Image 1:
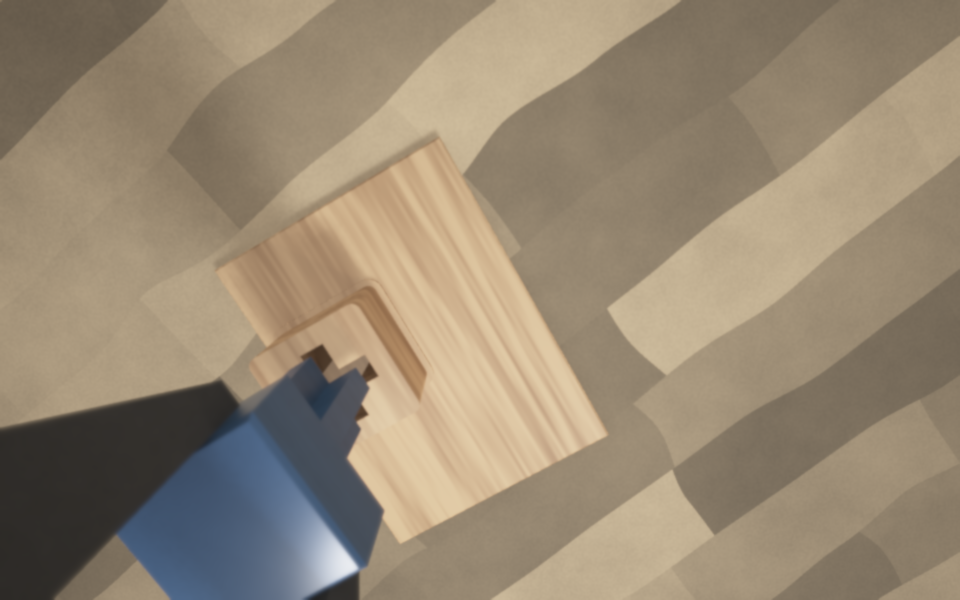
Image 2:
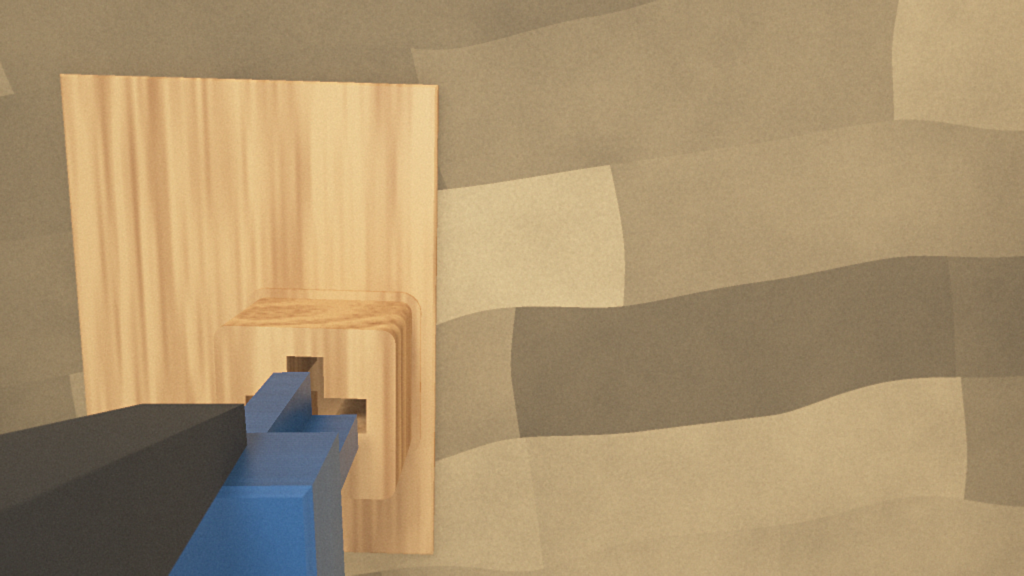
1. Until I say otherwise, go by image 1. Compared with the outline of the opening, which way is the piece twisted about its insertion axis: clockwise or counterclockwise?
It's twisted counterclockwise.
